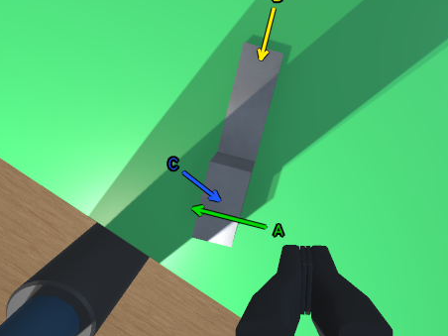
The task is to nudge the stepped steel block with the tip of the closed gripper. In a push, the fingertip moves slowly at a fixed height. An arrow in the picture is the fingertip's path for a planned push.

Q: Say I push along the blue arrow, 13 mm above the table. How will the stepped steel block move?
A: It slides, and turns counterclockwise by about 20° (seen from above).

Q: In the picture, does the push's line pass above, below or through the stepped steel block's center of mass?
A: Below it

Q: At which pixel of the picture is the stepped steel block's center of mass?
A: (231, 172)

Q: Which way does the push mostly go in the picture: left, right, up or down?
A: right
